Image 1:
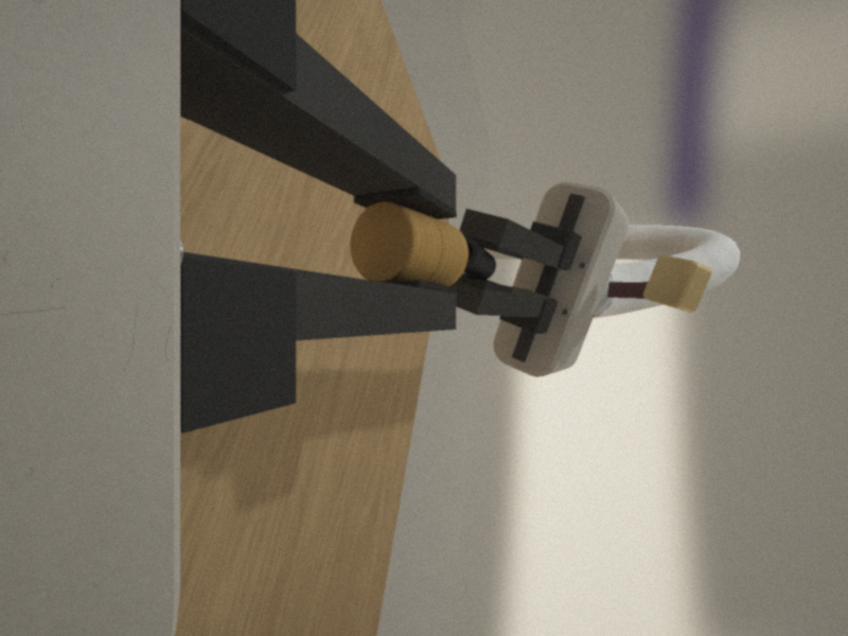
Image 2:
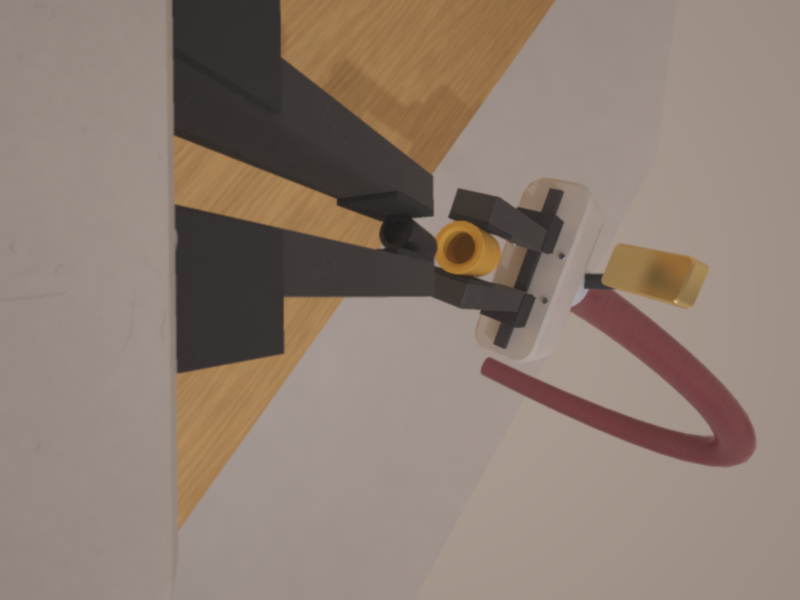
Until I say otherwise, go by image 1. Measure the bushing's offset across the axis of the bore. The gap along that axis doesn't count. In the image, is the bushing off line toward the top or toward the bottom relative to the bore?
Toward the top
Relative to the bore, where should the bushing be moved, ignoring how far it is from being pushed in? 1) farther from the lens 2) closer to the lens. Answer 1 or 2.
2
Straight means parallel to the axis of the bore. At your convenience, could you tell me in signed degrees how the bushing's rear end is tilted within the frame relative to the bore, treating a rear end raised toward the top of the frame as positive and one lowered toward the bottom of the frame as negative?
-9°
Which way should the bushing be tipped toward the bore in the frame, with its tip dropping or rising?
dropping
